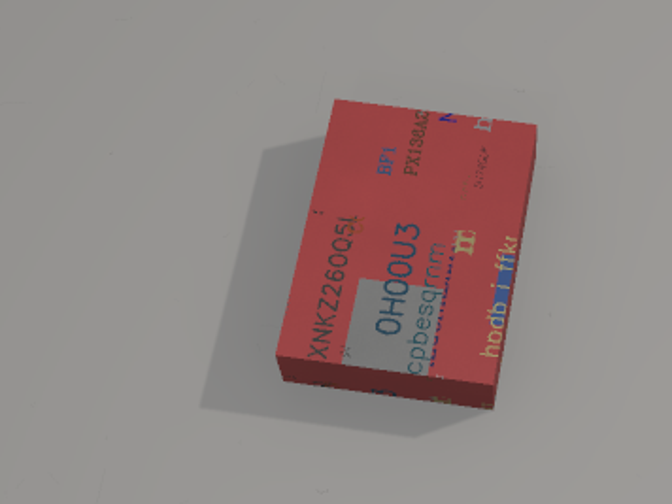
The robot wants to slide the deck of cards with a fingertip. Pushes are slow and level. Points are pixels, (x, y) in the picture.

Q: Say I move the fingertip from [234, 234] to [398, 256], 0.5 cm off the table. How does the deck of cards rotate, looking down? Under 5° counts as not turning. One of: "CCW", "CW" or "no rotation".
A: no rotation
